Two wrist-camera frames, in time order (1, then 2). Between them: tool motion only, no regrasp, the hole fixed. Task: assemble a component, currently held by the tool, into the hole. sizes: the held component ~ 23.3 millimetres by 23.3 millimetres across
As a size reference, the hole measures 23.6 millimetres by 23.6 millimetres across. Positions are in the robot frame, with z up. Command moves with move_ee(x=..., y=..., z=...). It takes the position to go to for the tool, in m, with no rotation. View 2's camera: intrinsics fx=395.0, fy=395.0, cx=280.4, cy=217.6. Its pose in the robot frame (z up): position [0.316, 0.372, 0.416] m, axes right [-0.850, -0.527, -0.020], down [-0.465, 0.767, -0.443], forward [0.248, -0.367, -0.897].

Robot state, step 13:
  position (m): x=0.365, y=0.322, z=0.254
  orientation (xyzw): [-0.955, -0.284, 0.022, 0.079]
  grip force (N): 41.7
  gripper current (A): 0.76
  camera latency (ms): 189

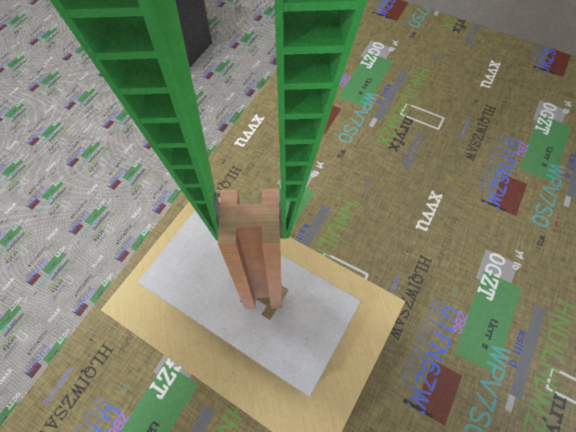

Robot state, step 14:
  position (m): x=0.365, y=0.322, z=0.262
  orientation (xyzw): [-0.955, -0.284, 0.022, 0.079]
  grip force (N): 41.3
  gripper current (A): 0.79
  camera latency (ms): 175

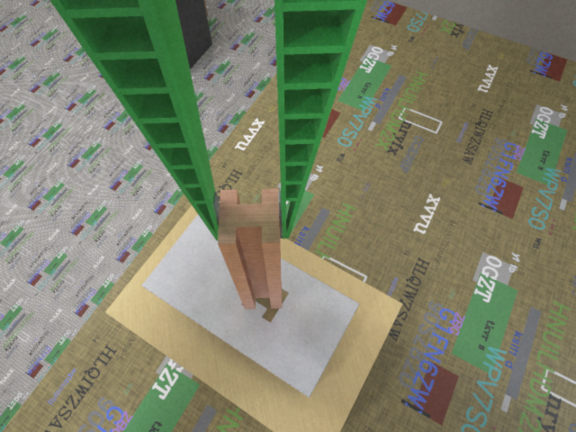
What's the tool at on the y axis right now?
0.322 m

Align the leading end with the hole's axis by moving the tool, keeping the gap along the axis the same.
move_ee(x=0.365, y=0.322, z=0.262)

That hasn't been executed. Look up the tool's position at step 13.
x=0.365, y=0.322, z=0.254

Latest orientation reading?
[-0.955, -0.284, 0.022, 0.079]
